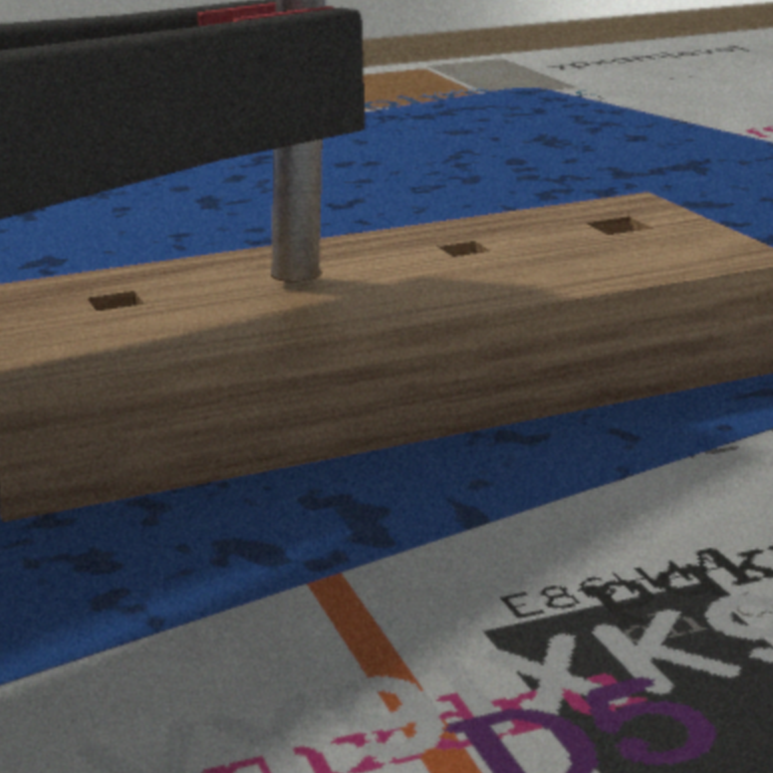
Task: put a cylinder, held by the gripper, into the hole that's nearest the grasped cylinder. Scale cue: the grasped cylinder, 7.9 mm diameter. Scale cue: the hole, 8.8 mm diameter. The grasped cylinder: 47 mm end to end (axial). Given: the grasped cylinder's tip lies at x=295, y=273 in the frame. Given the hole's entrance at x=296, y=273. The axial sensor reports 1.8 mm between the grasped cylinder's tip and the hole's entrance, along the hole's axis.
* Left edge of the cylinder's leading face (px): x=271, y=273
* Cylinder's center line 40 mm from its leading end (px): x=300, y=32
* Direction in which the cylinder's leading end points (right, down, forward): [-0.04, 0.98, 0.21]
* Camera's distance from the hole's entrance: 28.7 cm
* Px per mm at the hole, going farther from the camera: 1.8
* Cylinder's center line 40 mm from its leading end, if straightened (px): x=283, y=31
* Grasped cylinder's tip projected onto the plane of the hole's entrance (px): x=295, y=283
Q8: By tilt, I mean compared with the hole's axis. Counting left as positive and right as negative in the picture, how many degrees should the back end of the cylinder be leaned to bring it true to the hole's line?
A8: 3.8°
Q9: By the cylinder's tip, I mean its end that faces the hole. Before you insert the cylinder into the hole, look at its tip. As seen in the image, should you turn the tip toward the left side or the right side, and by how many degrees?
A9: The right side, 3.8 degrees
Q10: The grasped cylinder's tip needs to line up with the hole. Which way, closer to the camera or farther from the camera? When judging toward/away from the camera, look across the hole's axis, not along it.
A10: Farther
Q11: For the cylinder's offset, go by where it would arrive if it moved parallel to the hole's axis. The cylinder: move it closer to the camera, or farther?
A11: Farther
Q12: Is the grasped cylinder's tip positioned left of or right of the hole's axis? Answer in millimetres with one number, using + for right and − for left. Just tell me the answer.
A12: -0.2
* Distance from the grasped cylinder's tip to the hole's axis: 5.6 mm
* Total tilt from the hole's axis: 3.8 deg
